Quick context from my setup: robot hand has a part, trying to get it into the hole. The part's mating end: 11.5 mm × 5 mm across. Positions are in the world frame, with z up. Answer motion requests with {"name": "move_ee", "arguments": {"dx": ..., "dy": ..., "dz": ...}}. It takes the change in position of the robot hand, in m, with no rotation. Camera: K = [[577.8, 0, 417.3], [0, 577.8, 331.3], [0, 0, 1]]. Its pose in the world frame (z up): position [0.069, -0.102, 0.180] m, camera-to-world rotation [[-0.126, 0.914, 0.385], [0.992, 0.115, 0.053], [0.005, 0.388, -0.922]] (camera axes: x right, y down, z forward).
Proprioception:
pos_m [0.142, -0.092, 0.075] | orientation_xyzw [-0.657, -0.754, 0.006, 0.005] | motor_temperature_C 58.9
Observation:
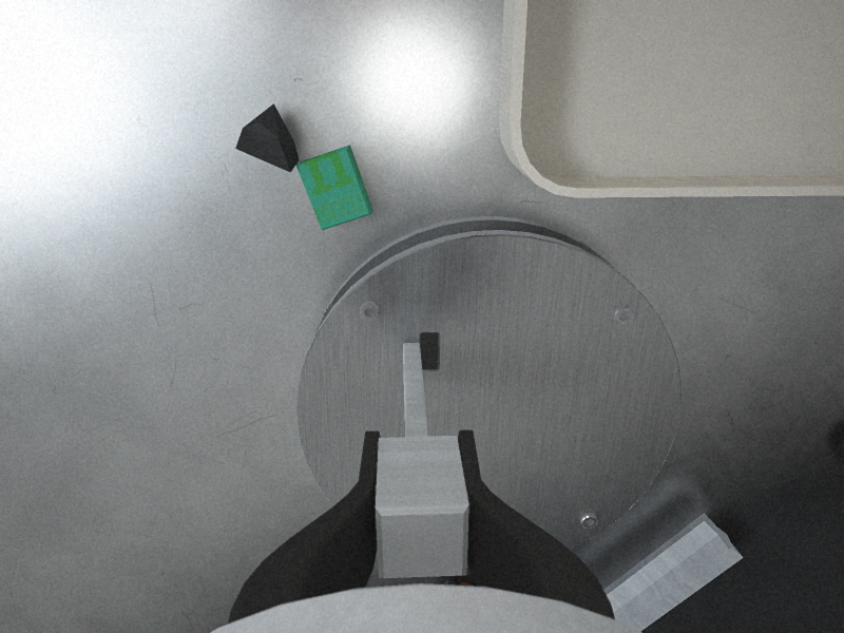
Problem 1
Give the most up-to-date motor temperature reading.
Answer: 58.9 C
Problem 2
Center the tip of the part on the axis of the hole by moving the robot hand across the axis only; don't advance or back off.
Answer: {"name": "move_ee", "arguments": {"dx": -0.003, "dy": 0.005, "dz": 0.000}}
